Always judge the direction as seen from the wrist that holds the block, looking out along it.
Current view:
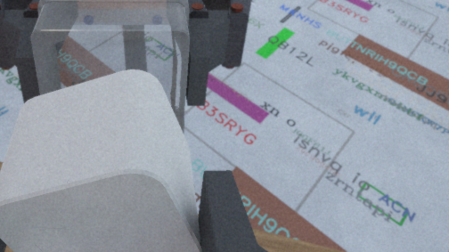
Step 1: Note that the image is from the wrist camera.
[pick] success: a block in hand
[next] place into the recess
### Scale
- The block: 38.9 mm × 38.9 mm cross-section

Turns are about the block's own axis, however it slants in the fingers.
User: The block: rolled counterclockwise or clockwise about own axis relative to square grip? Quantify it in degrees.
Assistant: Counterclockwise, 20°
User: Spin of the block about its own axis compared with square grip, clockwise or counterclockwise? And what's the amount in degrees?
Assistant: Counterclockwise, 20°
